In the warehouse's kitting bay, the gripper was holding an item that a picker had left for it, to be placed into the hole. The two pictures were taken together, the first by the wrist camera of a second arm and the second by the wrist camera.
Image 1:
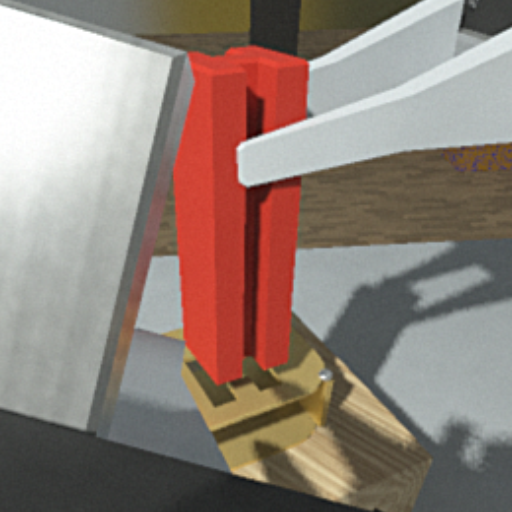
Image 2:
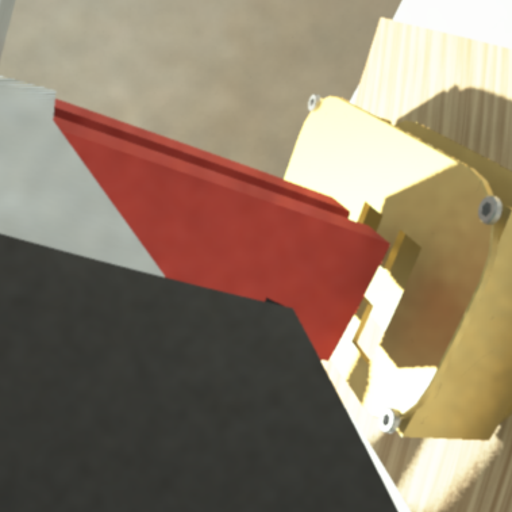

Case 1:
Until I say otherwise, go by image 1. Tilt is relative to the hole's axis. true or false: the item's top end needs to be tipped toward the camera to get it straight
true
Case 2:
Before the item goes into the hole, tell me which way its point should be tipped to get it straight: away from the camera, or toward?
Away
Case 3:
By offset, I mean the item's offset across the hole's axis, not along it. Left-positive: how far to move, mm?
1 mm
